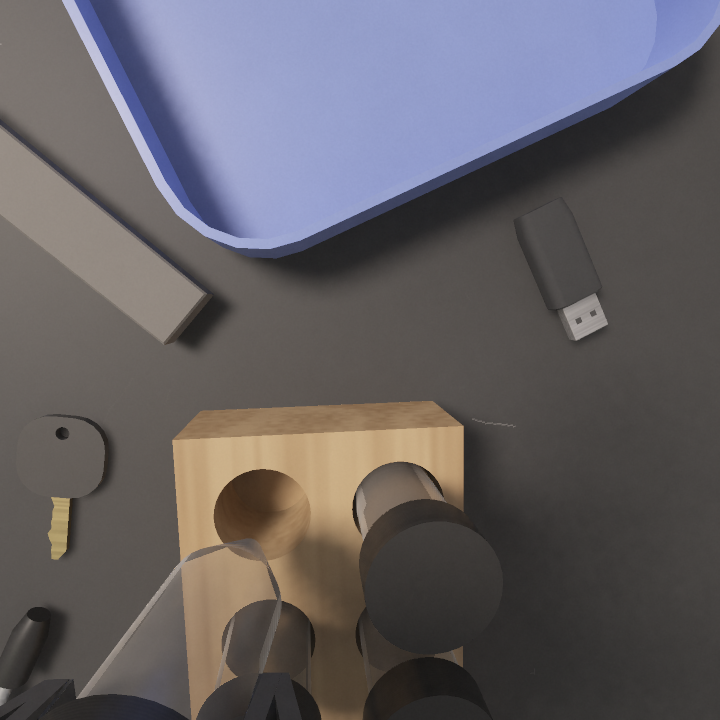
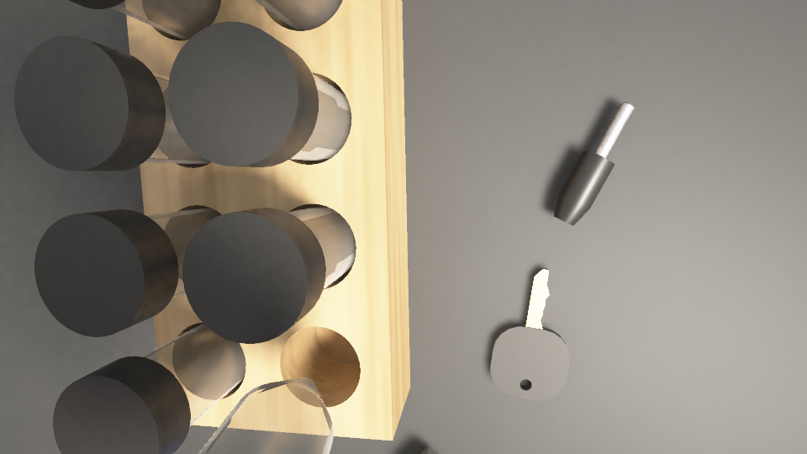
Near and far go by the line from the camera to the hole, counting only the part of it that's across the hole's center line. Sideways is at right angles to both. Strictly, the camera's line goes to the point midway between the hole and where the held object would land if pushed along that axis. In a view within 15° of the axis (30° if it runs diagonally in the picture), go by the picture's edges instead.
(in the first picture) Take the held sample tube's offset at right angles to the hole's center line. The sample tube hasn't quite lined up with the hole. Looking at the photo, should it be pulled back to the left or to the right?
It should be pulled back to the right.

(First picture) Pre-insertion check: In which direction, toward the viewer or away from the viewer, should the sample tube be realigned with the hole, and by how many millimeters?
Toward the viewer, 2 mm

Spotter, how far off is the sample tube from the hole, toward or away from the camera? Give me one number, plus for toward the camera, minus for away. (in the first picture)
-2 mm

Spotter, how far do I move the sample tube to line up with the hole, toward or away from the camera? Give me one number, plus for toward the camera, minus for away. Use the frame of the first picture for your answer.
+2 mm

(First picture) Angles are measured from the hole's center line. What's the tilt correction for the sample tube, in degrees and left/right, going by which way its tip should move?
7° left

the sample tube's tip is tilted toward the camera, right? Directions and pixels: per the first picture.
yes

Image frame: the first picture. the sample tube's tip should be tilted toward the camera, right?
no

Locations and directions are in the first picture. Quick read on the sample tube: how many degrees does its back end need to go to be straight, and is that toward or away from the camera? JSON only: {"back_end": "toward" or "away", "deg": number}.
{"back_end": "toward", "deg": 2}
